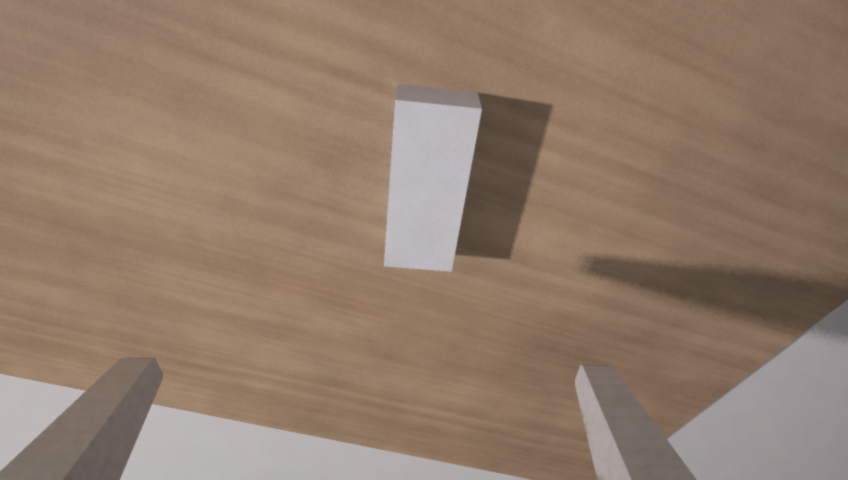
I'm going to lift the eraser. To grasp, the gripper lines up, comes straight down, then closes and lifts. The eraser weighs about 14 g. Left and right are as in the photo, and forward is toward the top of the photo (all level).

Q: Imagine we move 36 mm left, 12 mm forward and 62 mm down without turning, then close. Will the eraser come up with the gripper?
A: No
